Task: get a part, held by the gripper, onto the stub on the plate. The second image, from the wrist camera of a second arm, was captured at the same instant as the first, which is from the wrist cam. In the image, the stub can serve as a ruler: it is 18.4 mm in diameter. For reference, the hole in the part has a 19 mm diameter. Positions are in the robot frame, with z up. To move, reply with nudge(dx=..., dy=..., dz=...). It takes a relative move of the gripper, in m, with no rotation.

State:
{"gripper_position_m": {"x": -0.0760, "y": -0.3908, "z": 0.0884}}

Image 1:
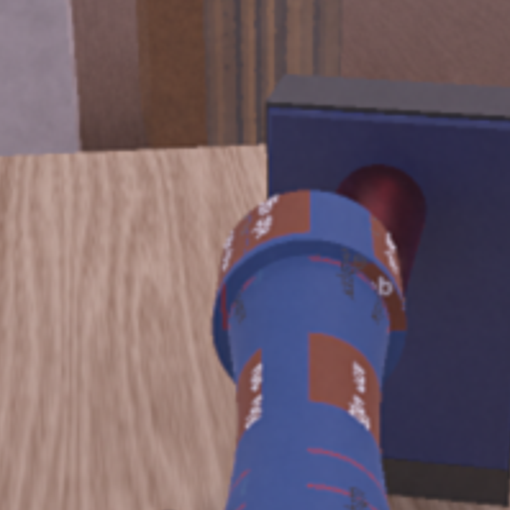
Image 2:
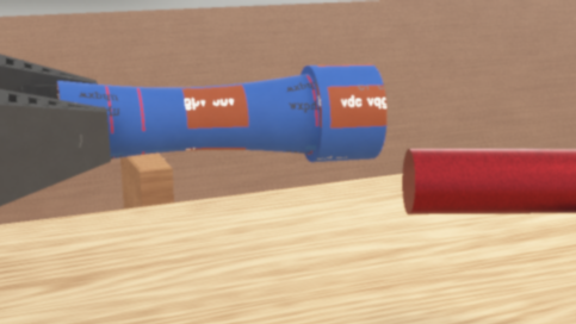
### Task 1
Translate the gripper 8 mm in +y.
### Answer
nudge(dx=0.0000, dy=0.0080, dz=0.0000)
